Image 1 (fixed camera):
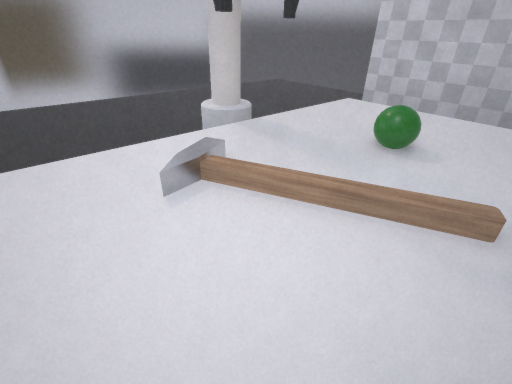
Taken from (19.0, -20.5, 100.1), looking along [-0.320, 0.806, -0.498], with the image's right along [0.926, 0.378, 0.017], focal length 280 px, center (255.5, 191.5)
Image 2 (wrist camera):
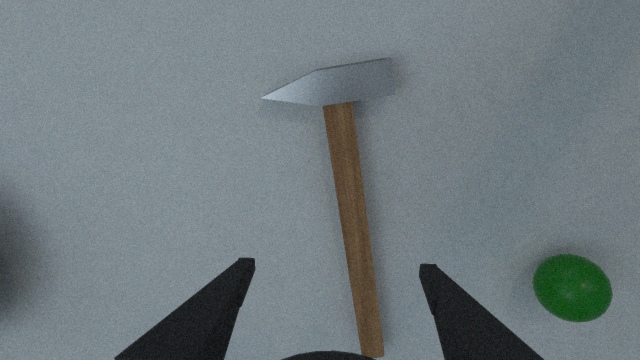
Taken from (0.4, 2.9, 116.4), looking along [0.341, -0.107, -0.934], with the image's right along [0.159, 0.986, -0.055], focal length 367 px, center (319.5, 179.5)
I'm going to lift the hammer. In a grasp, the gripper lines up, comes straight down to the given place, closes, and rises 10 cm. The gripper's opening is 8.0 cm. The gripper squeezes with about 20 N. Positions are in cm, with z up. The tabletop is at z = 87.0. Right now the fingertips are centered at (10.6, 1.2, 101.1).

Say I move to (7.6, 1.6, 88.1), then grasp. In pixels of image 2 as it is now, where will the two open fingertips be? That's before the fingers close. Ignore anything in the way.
(287, 139) and (389, 141)

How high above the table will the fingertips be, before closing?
1.1 cm

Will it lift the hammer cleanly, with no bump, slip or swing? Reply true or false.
true

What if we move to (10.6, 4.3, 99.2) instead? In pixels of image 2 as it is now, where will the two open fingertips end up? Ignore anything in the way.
(318, 238) and (471, 243)

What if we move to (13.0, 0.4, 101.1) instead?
(250, 305) and (406, 311)

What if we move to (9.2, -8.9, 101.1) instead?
(56, 260) and (210, 266)

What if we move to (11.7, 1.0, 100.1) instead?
(259, 271) and (412, 277)
